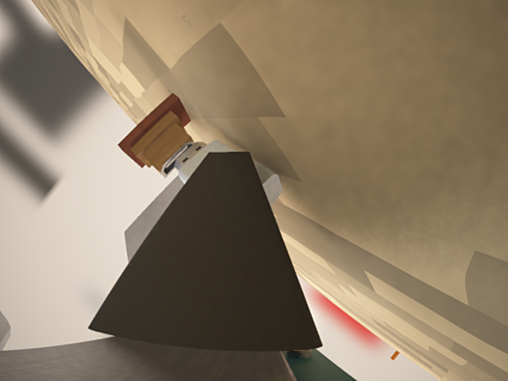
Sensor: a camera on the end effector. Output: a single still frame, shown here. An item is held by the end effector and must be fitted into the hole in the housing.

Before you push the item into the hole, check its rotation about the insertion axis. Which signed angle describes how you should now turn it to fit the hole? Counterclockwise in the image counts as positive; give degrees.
+6°
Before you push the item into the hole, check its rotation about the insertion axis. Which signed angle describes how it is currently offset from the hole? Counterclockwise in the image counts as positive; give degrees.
-6°
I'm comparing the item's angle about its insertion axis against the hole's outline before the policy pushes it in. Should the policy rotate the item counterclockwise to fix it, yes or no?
Yes.
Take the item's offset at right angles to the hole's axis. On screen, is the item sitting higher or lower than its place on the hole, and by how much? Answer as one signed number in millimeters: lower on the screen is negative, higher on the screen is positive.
+4 mm
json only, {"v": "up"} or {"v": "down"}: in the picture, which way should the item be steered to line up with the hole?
{"v": "down"}
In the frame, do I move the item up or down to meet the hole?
down
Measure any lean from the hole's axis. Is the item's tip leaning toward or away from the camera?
It's leaning away from the camera.
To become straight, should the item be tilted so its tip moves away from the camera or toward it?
It should be tilted so its tip moves toward the camera.
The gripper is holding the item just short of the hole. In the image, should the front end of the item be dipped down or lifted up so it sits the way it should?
up
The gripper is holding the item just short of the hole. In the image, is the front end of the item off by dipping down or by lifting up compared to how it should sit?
down
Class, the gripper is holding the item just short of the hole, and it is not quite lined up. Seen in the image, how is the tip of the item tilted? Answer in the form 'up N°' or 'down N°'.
down 4°
